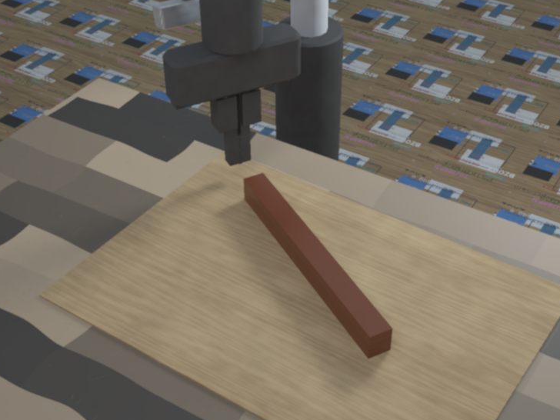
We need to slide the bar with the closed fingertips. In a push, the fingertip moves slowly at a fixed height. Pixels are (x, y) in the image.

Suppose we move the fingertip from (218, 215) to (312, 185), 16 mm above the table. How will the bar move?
It slides, and turns clockwise by about 30° (seen from above).
